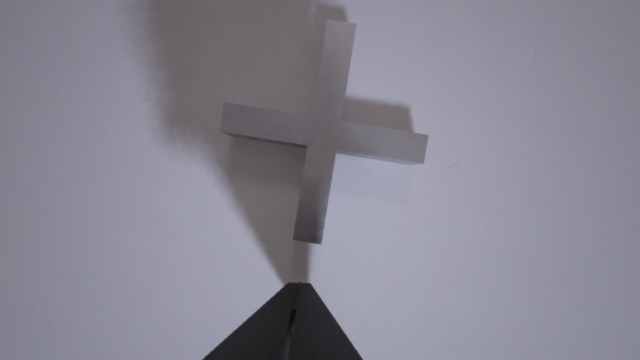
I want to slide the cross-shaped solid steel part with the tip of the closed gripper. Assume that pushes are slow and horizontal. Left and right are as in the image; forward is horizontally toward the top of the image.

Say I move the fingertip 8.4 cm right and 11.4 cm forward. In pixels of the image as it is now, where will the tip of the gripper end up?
(447, 93)

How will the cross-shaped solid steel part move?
It slides, and turns counterclockwise by about 50° (seen from above).

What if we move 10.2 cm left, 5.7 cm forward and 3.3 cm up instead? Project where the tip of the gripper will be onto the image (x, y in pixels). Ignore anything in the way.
(43, 201)

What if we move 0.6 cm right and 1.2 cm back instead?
(309, 315)

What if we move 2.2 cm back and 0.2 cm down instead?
(299, 329)
